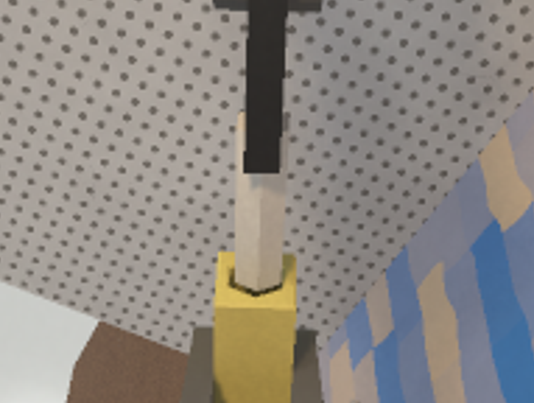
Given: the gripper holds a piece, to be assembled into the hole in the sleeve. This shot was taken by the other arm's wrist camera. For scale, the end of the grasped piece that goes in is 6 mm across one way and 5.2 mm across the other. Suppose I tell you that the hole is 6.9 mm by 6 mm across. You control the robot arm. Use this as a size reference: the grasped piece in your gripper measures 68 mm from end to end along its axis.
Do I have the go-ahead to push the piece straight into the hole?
Yes. It's lined up and straight, so push it straight in.
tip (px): [257, 275]
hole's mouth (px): [256, 276]
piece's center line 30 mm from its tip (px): [267, 15]
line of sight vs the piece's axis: 52°
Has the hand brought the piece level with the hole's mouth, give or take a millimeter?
yes
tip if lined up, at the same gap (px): [256, 274]
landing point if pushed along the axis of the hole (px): [257, 277]
